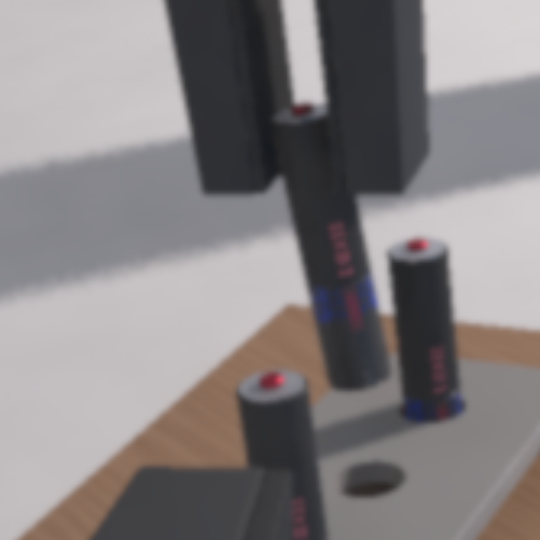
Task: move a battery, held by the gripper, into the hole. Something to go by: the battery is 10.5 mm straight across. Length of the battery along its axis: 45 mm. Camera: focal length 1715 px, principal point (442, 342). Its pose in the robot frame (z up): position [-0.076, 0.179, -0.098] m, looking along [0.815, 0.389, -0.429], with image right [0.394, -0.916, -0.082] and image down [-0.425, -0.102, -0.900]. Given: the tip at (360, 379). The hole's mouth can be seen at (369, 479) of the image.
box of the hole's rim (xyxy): [333, 461, 406, 498]
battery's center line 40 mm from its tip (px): (309, 138)
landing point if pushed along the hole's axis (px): (372, 479)

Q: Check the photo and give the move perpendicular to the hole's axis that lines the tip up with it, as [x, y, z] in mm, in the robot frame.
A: [-0.2, 0.3, 0.0]

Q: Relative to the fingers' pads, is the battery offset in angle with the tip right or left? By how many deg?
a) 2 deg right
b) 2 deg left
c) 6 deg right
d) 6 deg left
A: c

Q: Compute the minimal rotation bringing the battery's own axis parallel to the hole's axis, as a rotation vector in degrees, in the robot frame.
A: [7, -2, 0]

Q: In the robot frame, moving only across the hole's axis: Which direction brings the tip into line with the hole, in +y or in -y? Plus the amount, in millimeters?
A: 0 mm

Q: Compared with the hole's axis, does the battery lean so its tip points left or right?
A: right

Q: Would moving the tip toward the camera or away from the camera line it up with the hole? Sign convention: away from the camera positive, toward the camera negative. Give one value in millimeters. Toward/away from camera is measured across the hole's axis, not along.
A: 0

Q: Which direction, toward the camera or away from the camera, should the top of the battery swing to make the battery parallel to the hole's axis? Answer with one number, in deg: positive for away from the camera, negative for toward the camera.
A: -5
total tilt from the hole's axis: 7 deg
